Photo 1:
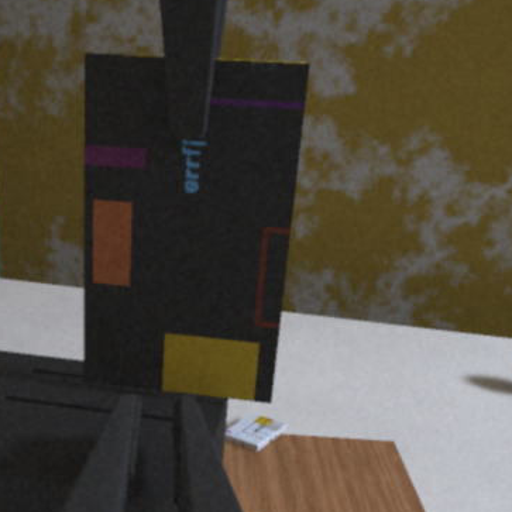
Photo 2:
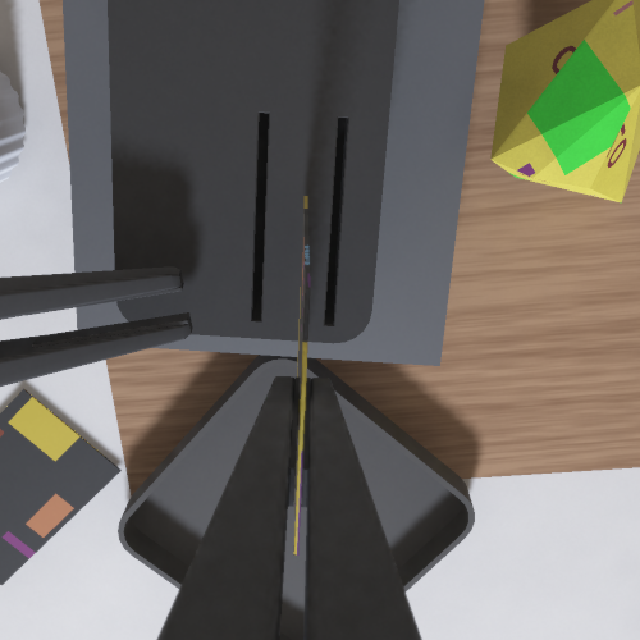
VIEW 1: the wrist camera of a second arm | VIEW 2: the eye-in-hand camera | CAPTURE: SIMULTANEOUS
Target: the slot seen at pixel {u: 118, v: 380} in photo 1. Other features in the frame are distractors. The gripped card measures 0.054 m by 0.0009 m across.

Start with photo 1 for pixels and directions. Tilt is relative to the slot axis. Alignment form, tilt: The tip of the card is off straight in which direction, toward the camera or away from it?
The tip is off straight by 2° toward the camera.
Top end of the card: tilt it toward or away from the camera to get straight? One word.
toward
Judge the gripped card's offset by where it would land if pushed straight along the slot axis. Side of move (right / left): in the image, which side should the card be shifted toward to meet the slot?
Left
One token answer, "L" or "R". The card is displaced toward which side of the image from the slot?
R
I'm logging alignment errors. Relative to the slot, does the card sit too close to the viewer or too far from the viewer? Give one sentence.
It sits too close to the viewer.
